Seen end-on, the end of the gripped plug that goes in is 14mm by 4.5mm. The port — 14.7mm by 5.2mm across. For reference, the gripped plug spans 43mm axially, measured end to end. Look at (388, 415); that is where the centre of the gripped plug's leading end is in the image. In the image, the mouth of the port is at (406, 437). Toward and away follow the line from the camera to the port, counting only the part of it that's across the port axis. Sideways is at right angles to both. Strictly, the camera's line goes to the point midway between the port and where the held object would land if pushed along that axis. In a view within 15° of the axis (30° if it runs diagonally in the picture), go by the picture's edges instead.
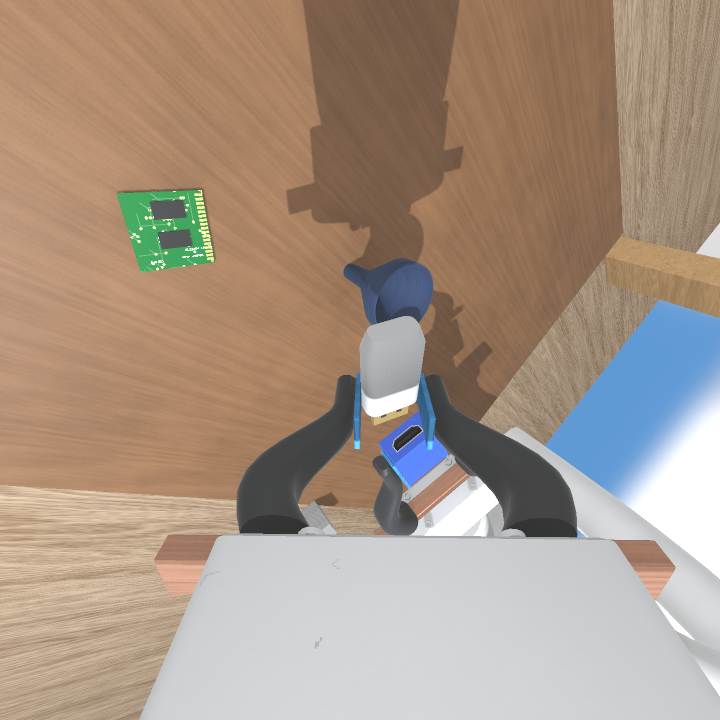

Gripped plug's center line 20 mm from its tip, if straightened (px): (369, 385)
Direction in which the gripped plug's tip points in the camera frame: [0.02, 0.70, 0.72]
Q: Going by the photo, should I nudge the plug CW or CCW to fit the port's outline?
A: Nudge it 9° CCW.
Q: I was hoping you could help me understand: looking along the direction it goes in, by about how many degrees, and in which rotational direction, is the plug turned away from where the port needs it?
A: 9° clockwise
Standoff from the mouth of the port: 31 mm
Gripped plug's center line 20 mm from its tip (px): (390, 380)
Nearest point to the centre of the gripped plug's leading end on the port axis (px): (384, 400)
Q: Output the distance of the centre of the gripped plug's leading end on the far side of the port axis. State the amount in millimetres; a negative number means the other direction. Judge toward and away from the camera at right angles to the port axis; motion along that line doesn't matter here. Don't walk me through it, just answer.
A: -7
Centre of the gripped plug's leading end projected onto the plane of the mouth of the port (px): (410, 450)
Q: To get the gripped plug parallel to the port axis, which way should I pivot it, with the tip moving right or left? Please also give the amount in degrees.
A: Right, 20 deg
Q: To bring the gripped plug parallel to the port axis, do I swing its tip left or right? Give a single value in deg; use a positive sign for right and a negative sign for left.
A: +20
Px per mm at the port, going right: 2.2
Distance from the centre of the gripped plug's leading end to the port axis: 7 mm
